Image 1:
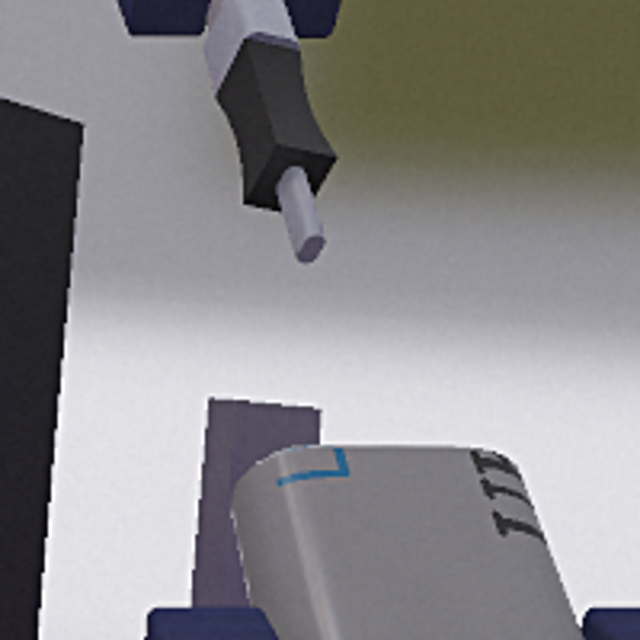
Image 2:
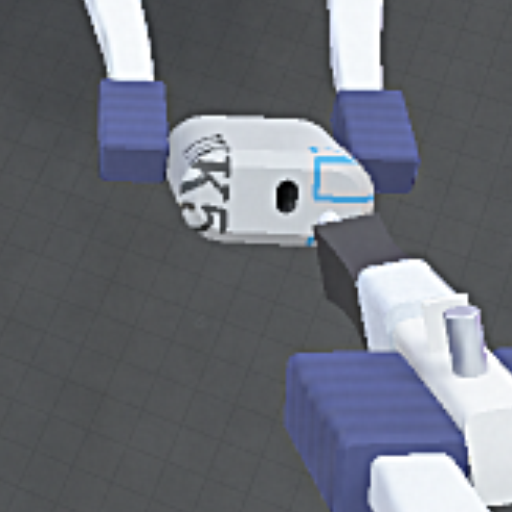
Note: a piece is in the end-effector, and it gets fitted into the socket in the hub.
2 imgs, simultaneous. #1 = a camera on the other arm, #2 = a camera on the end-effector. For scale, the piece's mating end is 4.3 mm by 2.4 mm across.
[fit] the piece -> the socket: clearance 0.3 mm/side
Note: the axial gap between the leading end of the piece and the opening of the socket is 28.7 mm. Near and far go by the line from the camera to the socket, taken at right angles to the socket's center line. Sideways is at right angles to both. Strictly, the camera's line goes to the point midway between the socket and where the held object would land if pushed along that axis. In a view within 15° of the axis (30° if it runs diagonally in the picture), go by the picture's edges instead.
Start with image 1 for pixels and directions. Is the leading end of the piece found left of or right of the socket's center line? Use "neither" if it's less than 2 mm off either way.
neither

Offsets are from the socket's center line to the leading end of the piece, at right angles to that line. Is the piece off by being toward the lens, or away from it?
Toward the lens, 2.9 mm.

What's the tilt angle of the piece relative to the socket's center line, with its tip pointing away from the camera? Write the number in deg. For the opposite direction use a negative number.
0

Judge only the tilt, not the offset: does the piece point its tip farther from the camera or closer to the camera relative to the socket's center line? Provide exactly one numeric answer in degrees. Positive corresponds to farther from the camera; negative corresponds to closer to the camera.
0

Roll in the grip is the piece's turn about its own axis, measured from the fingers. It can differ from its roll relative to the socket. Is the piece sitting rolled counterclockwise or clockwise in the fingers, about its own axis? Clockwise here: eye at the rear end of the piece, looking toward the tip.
Counterclockwise

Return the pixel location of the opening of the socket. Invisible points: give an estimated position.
(361, 473)

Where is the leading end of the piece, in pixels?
(311, 249)

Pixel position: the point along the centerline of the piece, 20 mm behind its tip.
(276, 137)

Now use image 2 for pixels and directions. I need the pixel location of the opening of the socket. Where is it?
(287, 196)

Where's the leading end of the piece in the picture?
(329, 227)

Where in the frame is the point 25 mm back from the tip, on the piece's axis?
(380, 291)

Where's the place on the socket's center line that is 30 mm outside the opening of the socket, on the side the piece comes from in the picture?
(331, 256)

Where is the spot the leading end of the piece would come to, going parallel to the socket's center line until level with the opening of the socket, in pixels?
(287, 174)

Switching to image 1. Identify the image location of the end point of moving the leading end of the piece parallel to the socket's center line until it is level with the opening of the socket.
(370, 451)

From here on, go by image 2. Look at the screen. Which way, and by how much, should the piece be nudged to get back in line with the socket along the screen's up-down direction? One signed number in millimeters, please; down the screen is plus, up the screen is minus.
+3.2 mm

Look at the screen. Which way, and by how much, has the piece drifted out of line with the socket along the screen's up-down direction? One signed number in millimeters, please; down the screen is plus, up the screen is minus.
-3.2 mm
